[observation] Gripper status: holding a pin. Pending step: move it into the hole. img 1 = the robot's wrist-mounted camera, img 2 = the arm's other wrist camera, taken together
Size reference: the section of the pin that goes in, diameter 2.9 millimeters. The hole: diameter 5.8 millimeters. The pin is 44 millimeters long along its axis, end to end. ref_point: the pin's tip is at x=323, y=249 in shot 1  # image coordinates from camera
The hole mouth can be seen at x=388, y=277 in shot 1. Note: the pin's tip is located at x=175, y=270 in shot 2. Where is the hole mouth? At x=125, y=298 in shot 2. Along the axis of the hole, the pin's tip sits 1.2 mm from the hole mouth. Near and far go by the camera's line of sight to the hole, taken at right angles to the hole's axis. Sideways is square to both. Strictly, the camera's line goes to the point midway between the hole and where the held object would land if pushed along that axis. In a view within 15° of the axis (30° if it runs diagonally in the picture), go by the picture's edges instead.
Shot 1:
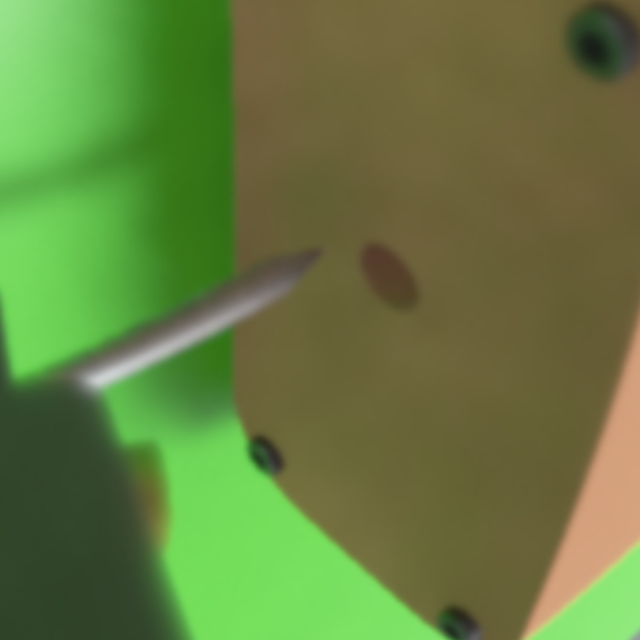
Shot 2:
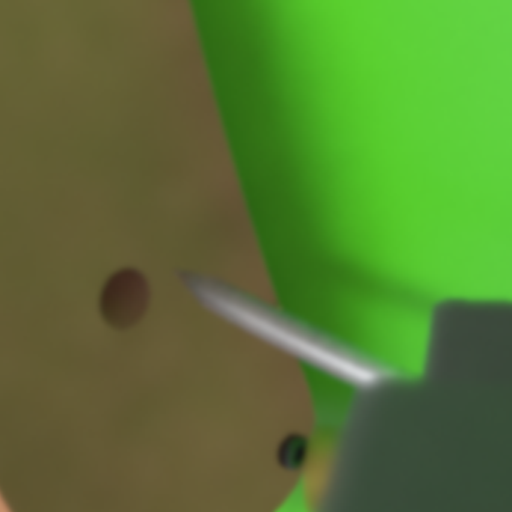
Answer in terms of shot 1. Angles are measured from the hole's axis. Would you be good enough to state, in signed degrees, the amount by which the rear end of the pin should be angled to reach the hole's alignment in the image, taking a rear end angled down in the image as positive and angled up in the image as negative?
+2.2°

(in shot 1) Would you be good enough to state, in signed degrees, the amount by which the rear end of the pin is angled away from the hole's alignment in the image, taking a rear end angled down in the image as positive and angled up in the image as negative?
-2.2°

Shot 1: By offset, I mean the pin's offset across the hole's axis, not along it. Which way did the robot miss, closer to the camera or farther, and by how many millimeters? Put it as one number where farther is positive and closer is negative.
+2.9 mm

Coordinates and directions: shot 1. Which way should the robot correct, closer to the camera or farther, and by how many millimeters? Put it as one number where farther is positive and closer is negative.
-2.9 mm

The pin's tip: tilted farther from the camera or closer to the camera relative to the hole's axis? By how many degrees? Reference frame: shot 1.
10.3° farther

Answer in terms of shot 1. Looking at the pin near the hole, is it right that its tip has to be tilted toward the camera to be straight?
Yes

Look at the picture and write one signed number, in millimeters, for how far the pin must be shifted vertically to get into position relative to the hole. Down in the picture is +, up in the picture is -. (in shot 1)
+4.3 mm
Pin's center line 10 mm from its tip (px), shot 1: x=207, y=312
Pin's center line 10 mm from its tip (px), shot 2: x=266, y=321
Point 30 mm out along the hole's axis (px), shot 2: x=444, y=405
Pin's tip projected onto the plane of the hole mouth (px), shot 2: x=165, y=266
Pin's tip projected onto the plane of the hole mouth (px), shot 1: x=336, y=240
